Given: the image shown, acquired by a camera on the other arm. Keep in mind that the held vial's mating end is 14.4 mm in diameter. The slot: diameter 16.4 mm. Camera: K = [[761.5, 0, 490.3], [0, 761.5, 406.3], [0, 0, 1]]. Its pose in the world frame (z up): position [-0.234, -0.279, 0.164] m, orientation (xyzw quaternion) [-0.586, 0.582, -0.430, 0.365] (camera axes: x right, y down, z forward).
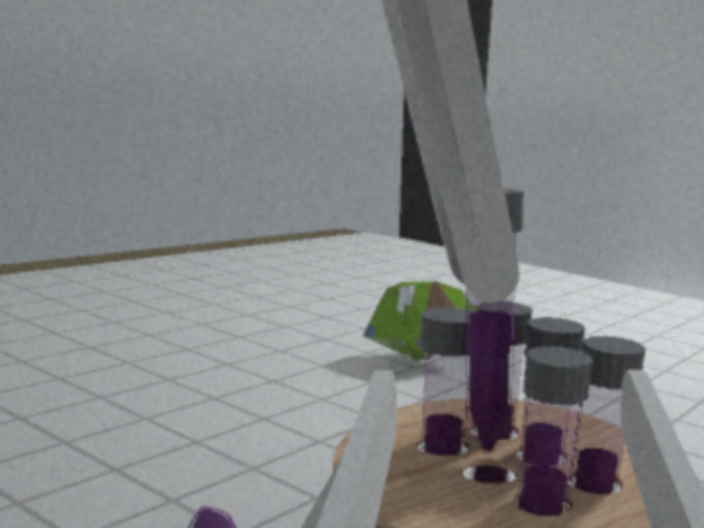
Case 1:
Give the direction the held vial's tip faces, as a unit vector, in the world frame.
[-0.02, -0.07, -1.00]
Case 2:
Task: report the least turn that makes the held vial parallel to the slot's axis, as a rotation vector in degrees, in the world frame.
[4, -1, 0]
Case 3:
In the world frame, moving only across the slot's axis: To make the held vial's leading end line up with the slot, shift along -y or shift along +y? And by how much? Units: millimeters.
0 mm
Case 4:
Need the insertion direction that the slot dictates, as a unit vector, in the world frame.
[0.00, 0.00, -1.00]
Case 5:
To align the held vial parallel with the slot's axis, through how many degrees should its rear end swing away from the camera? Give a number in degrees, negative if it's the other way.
-1
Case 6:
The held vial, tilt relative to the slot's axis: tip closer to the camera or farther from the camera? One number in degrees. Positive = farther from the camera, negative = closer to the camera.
-1
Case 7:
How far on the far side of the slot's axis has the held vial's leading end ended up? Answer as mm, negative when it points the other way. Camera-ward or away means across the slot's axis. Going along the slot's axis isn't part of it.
5
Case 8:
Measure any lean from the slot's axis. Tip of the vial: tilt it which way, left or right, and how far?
4° to the left
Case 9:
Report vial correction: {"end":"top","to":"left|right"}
{"end":"top","to":"right"}
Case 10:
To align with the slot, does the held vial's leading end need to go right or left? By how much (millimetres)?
1 mm right
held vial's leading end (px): (488, 451)
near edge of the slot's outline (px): (488, 483)
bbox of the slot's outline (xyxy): [463, 459, 515, 483]
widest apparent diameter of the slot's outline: 52 px
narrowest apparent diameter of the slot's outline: 23 px
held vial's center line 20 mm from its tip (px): (489, 391)
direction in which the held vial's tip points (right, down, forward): [-0.01, 0.94, 0.35]
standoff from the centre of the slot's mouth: 4 mm
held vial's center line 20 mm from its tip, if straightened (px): (493, 392)
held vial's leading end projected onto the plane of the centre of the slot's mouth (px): (487, 463)
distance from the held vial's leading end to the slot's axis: 5 mm
